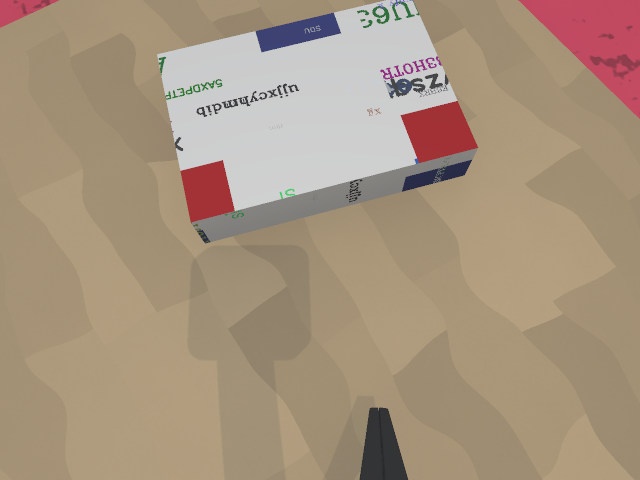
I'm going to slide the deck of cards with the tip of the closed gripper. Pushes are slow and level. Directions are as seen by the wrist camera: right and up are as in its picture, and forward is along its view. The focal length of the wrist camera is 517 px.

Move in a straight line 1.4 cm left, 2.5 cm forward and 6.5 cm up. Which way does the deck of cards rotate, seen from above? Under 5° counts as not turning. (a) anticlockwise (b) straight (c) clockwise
b

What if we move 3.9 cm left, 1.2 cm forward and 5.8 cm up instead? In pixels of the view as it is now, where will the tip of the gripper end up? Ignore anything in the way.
(222, 179)
